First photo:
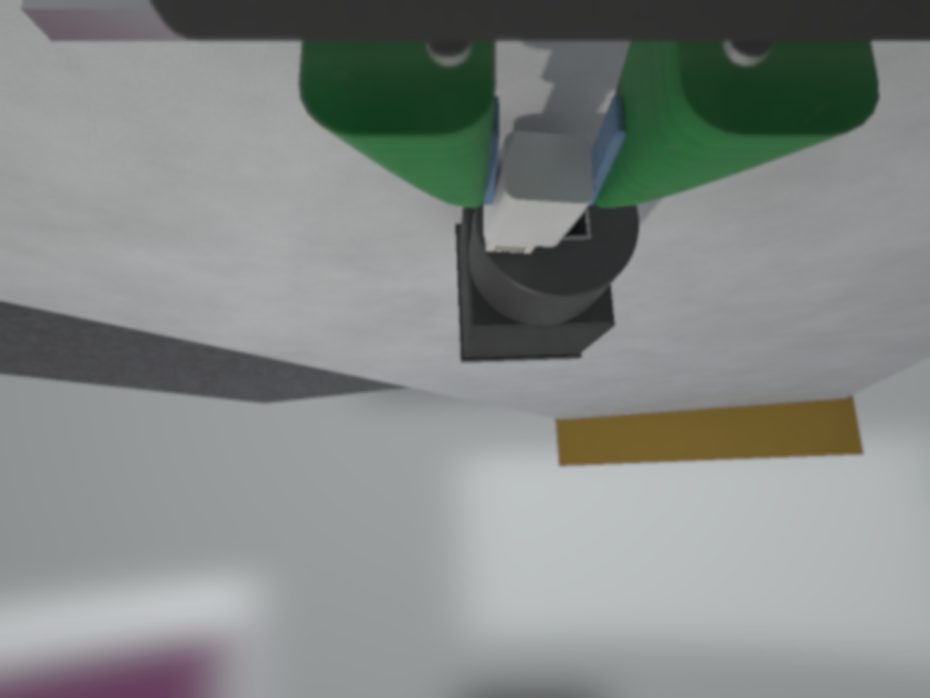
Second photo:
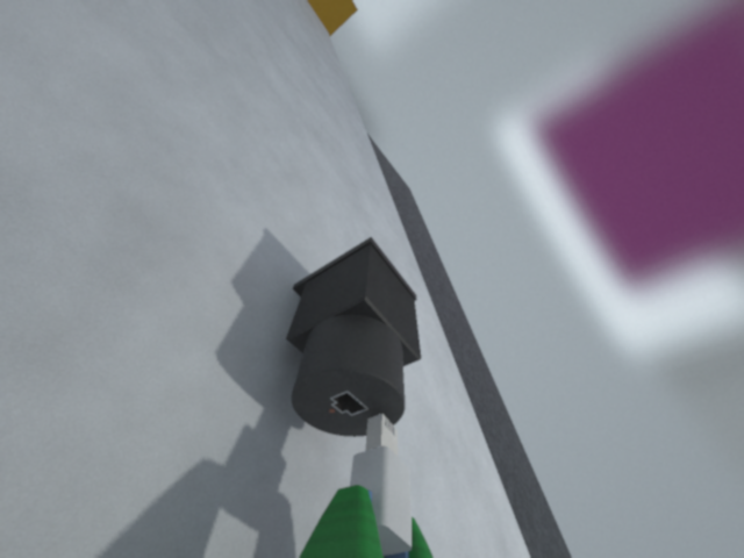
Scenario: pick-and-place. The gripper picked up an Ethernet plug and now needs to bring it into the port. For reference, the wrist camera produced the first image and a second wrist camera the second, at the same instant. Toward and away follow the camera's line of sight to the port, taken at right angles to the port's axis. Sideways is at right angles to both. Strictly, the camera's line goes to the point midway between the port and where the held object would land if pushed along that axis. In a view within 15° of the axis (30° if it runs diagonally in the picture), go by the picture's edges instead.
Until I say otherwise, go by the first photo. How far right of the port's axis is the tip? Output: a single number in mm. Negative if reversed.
-11.9
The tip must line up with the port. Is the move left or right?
Right
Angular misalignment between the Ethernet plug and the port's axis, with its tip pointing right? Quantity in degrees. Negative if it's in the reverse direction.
-5.3
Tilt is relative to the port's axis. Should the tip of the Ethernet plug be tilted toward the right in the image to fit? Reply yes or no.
yes
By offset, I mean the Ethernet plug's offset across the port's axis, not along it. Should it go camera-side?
No.
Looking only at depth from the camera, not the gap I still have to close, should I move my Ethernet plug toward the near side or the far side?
Toward the far side.
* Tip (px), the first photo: x=507, y=239
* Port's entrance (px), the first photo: x=563, y=224
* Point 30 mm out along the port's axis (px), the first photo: x=595, y=163
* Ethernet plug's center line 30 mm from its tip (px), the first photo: x=538, y=186
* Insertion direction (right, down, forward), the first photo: [-0.05, 0.21, 0.98]
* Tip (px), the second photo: x=383, y=424
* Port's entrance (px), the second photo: x=349, y=403
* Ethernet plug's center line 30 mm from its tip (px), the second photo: x=379, y=510
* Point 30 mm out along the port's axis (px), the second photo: x=339, y=492
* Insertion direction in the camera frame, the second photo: [0.04, -0.57, 0.82]
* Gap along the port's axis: 2.0 mm
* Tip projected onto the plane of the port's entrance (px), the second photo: x=383, y=419
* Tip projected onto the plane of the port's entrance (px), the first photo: x=506, y=243
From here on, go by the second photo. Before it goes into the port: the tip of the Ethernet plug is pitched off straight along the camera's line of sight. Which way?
Away from the lens
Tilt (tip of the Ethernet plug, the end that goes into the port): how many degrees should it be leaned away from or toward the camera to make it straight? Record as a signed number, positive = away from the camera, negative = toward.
-5.1°
